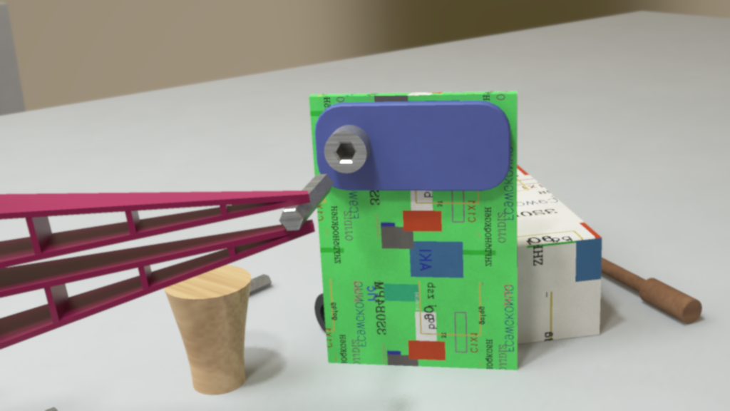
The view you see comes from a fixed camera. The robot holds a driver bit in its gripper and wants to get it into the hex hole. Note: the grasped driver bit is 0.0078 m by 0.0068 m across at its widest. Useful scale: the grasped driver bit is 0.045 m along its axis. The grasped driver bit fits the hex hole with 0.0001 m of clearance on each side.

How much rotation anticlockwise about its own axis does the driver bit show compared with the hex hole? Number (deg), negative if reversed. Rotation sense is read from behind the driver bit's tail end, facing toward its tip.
5

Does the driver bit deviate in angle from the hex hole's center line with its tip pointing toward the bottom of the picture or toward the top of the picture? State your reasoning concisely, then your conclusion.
Tip at [323, 183]
30 mm back along its center line: [302, 206]
If it were straight, that would be at [302, 210]
The difference has a component of 4.2 px toward the top of the picture
At about 2.93 px/mm, that's 4.2 / 2.93 = 1.4 mm
Its tail end leans asin(1.4 / 30) = 3° that way, so its tip points toward the bottom of the picture
Answer: Down
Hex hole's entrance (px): [345, 152]
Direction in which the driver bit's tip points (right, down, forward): [0.18, -0.27, 0.95]
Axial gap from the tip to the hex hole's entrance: 42.6 mm
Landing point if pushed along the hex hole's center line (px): [346, 151]
